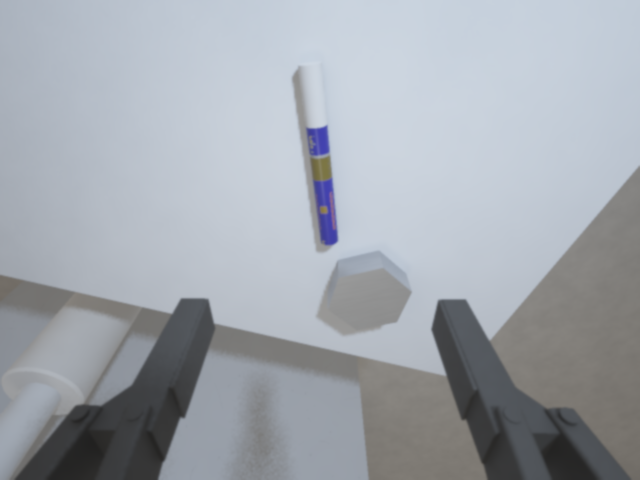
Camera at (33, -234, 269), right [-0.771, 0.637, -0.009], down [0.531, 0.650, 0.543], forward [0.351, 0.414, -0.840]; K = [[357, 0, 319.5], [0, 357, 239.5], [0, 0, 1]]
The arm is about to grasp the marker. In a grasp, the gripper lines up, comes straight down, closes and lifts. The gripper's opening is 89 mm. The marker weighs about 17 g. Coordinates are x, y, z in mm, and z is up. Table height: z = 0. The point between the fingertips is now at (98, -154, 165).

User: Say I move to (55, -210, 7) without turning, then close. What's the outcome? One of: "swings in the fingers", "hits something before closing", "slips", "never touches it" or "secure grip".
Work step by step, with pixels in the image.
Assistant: Open fingertips: (254, 67) and (387, 67)
Their height above the table: 7 mm
Way in: clear.
The fingers overlap it by 9 mm from their tips.
Width at the pads: 15 mm
Once gripped, the pads press on it head-on.
Weight: about 17 g
Center of mass: (320, 163), 66 mm horizontally from the middle of where it's gripped
The pads can hold that.
Answer: secure grip

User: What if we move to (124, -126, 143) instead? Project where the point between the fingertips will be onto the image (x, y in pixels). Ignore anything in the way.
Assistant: (319, 337)

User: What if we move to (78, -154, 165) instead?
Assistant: (365, 289)

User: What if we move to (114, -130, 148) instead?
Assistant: (329, 332)

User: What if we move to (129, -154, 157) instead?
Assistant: (270, 332)
